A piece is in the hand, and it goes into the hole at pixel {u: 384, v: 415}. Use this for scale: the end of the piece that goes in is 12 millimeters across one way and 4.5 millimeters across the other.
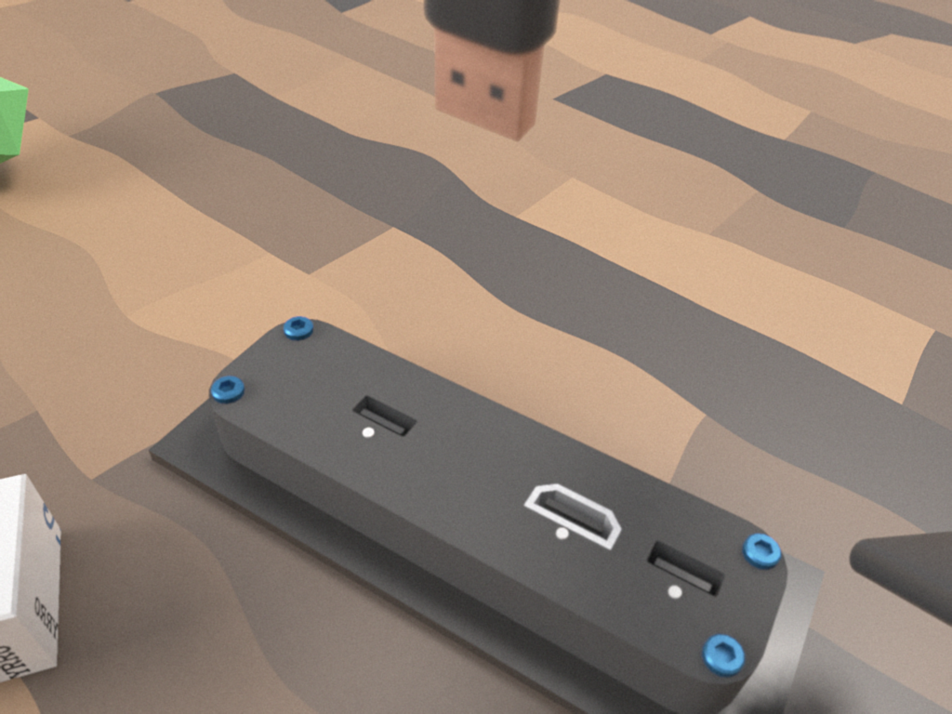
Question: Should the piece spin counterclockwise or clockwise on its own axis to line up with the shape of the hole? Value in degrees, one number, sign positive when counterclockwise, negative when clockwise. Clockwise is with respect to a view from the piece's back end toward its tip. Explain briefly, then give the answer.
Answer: Across its tip, its midline runs from [444, 101] to [527, 133]
Matched to the hole, that would run from [444, 101] to [527, 133]
So it's rolled about 0°
Answer: 0
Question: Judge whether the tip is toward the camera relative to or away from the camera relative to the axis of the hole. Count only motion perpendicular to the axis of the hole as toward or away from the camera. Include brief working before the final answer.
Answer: Tip at [484, 117], hole at [384, 415]
Gap along the axis ≈ 68.8 mm
Pushed straight in, it lands at [465, 456]
Its miss has a component of 42.0 px toward the camera
Scale that way ≈ 4.08 px/mm
Offset = 42.0 / 4.08 = 10.3 mm
Answer: toward
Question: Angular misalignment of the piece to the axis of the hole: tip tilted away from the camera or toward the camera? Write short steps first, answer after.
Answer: Tip at [484, 117]
10 mm back along its center line: [488, 42]
If it were straight, that would be at [489, 36]
The difference has a component of 4.7 px toward the camera
At about 3.7 px/mm, that's 4.7 / 3.7 = 1.3 mm
Its back end leans asin(1.3 / 10) = 7° that way, so its tip points away from the camera
Answer: away
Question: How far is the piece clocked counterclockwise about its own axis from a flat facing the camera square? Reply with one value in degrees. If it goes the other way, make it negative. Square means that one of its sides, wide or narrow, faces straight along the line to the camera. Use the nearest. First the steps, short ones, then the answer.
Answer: Across its tip, its midline runs from [444, 101] to [527, 133]
Square to the camera, that would run from [436, 114] to [533, 119]
So it's rolled about 29° clockwise
Answer: -29
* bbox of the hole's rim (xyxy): [350, 394, 418, 437]
